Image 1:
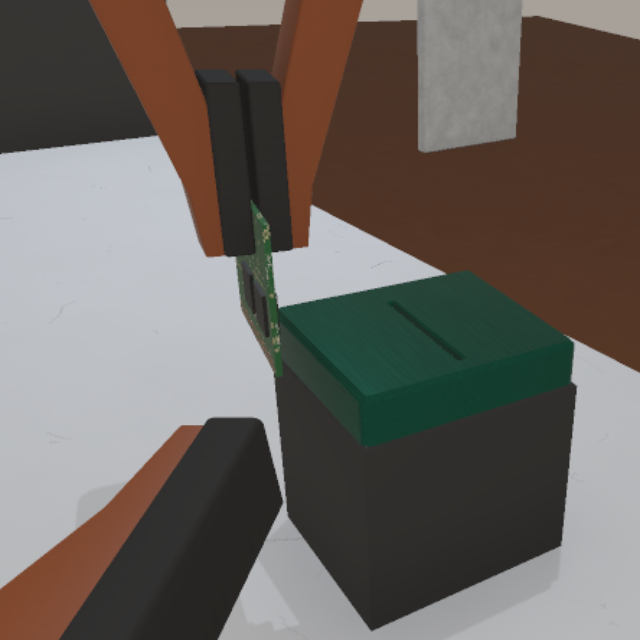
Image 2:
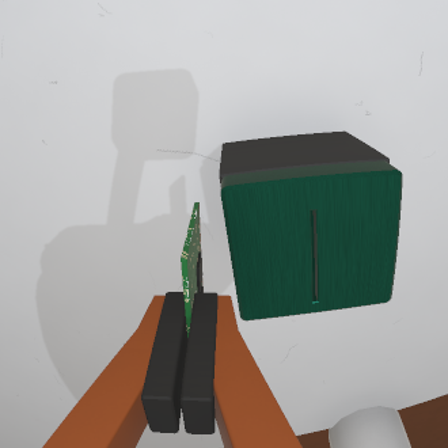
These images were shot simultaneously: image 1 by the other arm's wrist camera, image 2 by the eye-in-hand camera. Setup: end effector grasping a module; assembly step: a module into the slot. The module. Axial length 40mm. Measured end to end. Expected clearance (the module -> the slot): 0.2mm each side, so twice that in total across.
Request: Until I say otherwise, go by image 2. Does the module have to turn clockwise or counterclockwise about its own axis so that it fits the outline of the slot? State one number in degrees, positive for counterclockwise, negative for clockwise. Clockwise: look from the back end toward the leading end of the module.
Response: +8
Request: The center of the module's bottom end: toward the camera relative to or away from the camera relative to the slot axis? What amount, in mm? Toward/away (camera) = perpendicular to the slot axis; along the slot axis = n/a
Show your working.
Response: Image 2: leading end at (199, 253), slot at (315, 259)
Image 1: leading end at (261, 341), slot at (424, 328)
Let g be the gap along the axis, d the offset away from image 2's camera, and s the offset to the right in image 2
s ≈ -43.6 mm
In image 2 it looks -18.2 mm out along the axis: 0.53 g + 0.81 d + 0.24 s = -18.2
In image 1 it looks -3.9 mm out along the axis: 0.89 g - 0.39 d + 0.23 s = -3.9
Solving: g = 2.1 mm, d = -10.9 mm
Final answer: 10.9 mm toward
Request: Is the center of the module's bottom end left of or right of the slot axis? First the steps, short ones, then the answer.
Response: Leading end at (199, 253), slot at (315, 259)
Gap along the axis ≈ 2.0 mm
Pushed straight in, it lands at (199, 250)
Its miss has a component of 113.9 px left
Scale that way ≈ 2.61 px/mm
Offset = 113.9 / 2.61 = 43.6 mm
Final answer: left
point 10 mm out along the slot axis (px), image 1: (424, 297)
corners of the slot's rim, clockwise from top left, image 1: (388, 302), (394, 301), (464, 357), (458, 359)
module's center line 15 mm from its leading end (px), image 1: (255, 290)
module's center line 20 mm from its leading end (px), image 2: (194, 282)
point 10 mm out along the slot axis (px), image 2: (320, 273)
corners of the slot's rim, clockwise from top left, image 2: (310, 211), (316, 210), (317, 301), (313, 302)
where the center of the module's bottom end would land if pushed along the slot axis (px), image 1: (261, 348)
